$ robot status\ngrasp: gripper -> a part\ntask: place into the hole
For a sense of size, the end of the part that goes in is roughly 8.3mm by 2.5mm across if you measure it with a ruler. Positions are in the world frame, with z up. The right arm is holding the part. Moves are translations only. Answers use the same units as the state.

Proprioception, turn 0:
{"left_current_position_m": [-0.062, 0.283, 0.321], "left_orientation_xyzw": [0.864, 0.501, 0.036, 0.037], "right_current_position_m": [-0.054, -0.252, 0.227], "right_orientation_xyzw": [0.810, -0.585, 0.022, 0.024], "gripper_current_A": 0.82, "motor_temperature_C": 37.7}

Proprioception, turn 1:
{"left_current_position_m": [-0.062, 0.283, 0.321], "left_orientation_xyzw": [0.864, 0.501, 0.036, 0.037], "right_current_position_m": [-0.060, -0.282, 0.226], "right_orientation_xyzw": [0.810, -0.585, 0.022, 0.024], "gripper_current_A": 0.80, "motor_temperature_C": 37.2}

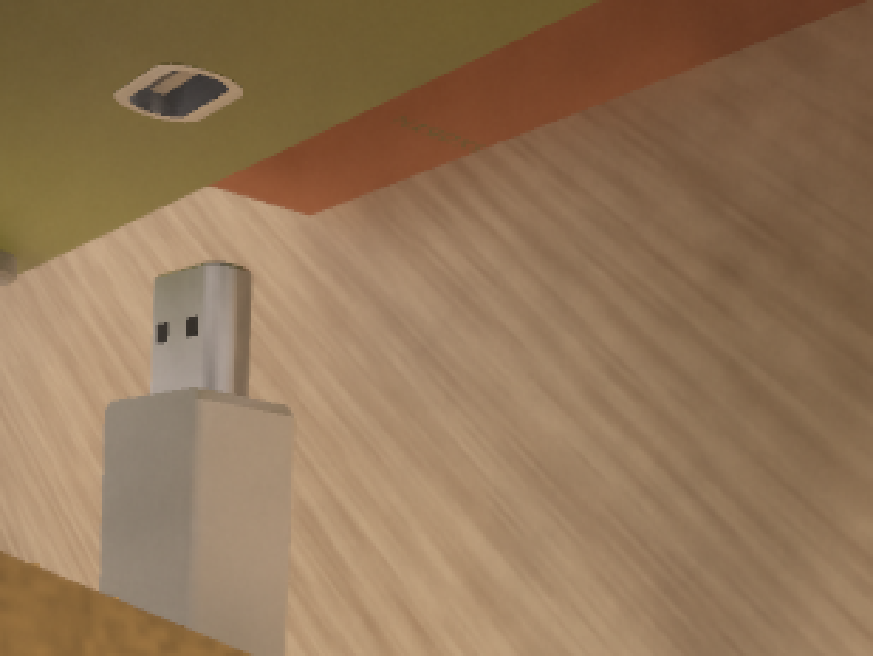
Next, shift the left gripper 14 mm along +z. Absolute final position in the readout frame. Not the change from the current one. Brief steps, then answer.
Now at [-0.062, 0.283, 0.321]
Move by [0.000, 0.000, 0.014]
x: -0.062 + 0.000 = -0.062
y: 0.283 + 0.000 = 0.283
z: 0.321 + 0.014 = 0.335
=> [-0.062, 0.283, 0.335]

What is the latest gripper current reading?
0.80 A
